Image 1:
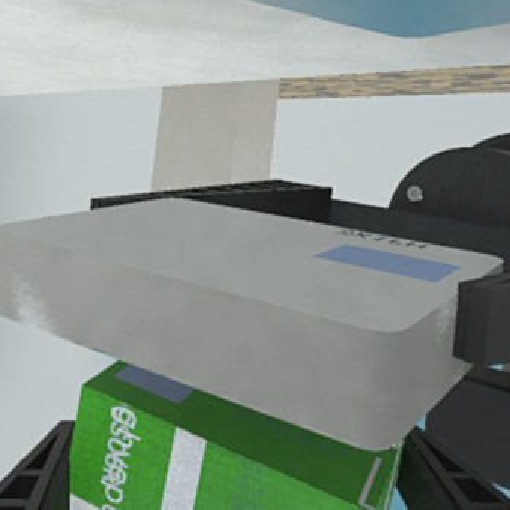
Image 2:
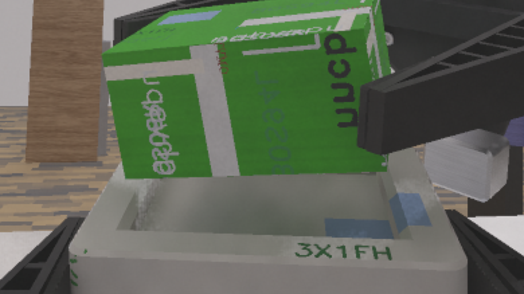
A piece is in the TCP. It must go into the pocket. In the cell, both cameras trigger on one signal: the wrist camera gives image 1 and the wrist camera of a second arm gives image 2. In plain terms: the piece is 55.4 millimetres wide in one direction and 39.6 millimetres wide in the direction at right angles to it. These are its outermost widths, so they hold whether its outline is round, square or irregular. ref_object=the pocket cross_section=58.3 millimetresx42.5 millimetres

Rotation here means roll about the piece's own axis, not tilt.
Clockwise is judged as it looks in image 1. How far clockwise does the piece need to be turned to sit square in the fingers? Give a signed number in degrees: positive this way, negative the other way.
-25
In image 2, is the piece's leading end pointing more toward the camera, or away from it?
Away
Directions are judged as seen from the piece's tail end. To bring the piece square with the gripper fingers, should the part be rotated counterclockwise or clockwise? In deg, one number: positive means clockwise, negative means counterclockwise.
25
